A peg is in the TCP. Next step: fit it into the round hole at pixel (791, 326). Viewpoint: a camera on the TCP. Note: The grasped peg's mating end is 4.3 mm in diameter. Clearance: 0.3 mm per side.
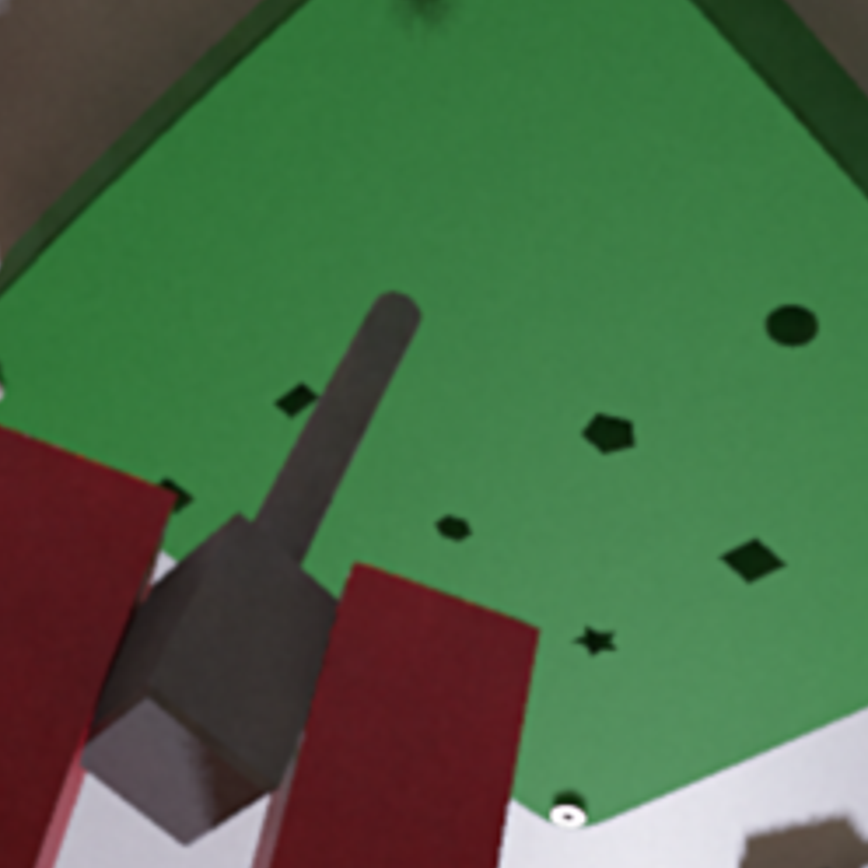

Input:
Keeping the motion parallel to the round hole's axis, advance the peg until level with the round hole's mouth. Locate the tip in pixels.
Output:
(428, 226)
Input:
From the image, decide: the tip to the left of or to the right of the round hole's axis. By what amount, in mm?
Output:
left, 33.1 mm
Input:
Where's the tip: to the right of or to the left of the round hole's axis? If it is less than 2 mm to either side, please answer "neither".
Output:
left
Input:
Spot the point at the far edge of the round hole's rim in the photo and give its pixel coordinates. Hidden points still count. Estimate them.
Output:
(785, 346)
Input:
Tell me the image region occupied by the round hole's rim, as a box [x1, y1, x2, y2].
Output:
[764, 304, 819, 347]
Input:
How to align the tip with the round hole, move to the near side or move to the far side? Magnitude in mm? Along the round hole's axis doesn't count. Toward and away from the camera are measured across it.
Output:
far side, 2.8 mm
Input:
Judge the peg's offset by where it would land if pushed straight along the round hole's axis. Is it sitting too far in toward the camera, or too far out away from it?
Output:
Too far in toward the camera
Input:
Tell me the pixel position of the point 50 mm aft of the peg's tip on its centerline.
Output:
(174, 755)
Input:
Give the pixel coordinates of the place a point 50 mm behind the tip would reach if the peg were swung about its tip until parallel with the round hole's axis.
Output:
(229, 838)
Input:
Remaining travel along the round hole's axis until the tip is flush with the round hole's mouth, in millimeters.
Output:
12.3 mm
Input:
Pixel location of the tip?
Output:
(396, 314)
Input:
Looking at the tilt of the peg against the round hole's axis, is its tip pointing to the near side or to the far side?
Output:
far side
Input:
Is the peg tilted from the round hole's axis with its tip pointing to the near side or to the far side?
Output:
far side
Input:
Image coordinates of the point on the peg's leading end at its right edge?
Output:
(421, 320)
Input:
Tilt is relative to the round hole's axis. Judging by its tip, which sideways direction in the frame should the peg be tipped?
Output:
Left
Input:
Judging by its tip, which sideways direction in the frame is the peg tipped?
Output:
Right
